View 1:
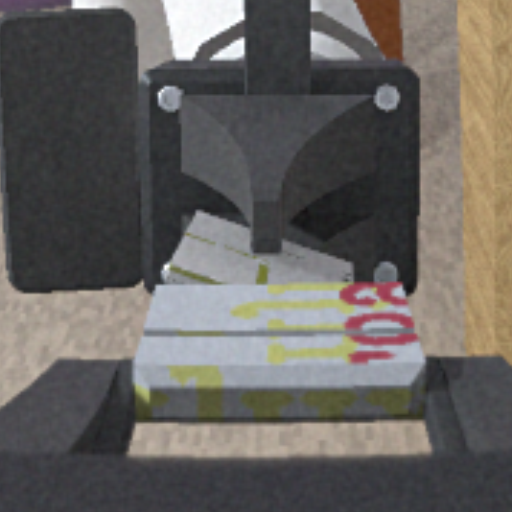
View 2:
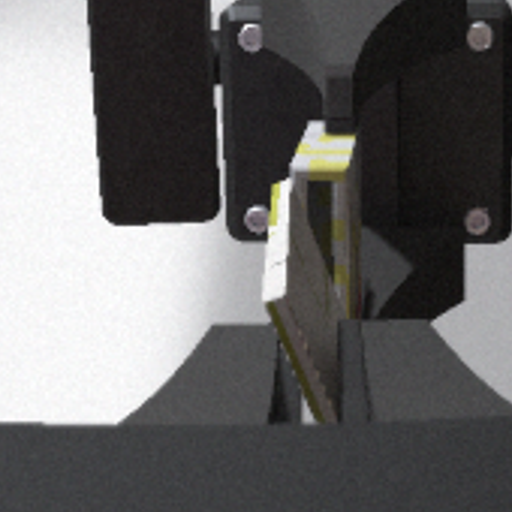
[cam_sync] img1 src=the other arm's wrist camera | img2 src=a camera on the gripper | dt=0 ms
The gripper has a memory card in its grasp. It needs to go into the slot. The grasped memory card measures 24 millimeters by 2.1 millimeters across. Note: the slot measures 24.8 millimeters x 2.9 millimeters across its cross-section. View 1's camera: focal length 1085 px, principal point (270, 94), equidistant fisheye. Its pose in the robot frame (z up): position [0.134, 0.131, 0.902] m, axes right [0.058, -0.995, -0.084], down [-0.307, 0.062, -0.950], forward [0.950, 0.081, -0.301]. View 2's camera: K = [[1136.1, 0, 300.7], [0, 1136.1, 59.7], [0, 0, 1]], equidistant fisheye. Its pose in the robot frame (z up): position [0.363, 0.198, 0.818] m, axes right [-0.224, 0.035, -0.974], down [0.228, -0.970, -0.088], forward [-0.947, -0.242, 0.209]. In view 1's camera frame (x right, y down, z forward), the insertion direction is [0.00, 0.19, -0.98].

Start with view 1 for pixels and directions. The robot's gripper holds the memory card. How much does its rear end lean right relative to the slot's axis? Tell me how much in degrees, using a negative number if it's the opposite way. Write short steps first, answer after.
Leading end at (262, 303)
20 mm back along its center line: (269, 263)
If it were straight, that would be at (264, 248)
The difference has a component of 4.9 px right
At about 7.34 px/mm, that's 4.9 / 7.34 = 0.7 mm
Its rear end leans asin(0.7 / 20) = 2° that way, so its leading end points left
So: +2
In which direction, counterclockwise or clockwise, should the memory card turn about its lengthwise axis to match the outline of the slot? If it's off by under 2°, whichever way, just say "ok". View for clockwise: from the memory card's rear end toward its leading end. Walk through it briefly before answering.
Across its leading end, its midline runs from (167, 270) to (358, 335)
Matched to the slot, that would run from (162, 302) to (364, 303)
So it's rolled about 19° counterclockwise
So: clockwise
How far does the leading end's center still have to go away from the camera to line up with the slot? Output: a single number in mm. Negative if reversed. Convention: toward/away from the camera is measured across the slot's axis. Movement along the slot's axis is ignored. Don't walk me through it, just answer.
0.0
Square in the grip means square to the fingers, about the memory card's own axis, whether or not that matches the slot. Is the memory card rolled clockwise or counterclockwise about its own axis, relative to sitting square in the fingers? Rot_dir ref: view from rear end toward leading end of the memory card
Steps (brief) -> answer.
Across its leading end, its midline runs from (167, 270) to (358, 335)
Square in the fingers, that would run from (162, 302) to (364, 303)
So it's rolled about 19° counterclockwise
So: counterclockwise
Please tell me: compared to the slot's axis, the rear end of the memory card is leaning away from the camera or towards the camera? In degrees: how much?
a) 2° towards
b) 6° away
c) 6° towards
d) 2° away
b
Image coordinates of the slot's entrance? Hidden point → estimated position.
(278, 308)
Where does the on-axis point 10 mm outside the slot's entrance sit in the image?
(278, 278)
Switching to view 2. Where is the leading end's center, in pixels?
(319, 274)
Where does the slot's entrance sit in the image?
(321, 284)
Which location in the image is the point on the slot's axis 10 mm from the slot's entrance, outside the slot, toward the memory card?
(312, 318)
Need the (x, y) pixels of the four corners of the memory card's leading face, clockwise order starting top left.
(272, 184), (290, 178), (363, 358), (347, 364)
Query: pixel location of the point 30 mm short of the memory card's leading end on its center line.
(322, 401)
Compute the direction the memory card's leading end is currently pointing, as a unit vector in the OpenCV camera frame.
[0.01, -0.20, 0.98]
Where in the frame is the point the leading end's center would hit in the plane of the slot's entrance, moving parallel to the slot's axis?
(320, 269)
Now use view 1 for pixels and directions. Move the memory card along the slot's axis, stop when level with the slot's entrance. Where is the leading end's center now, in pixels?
(262, 308)
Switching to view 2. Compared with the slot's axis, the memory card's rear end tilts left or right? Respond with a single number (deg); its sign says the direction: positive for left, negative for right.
-6
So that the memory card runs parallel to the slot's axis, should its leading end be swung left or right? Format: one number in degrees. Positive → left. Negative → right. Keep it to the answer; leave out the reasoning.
-6
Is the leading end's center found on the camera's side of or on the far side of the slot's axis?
camera's side
